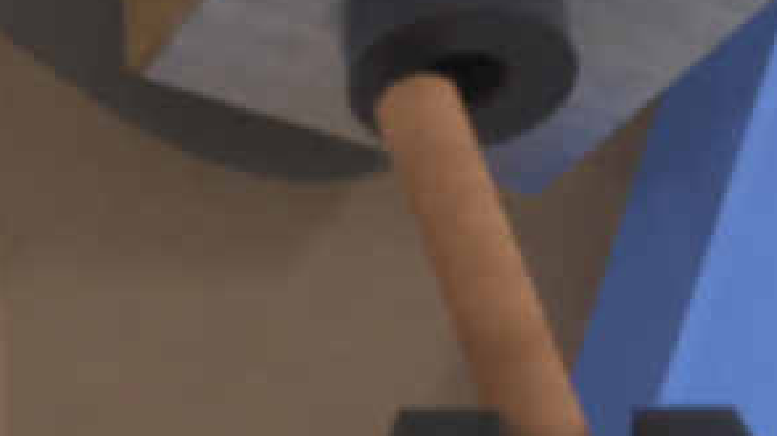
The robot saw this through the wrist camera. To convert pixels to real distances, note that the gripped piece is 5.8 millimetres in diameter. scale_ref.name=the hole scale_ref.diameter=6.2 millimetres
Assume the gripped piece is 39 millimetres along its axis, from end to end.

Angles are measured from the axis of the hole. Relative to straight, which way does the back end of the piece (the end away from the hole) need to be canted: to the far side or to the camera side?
Camera side
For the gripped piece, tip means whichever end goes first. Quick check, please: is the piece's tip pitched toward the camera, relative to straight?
Yes
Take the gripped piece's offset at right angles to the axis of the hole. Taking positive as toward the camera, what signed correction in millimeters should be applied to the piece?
-1.8 mm
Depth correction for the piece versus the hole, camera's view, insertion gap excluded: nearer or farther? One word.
farther
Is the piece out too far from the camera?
No
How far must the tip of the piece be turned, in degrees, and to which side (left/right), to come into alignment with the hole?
11 degrees, right
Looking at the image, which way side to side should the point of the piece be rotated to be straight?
Right
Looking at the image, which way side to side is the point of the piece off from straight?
Left
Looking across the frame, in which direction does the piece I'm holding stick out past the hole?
To the left.
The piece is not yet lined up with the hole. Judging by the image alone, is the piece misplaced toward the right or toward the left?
Toward the left
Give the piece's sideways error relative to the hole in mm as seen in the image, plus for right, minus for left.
-3.7 mm
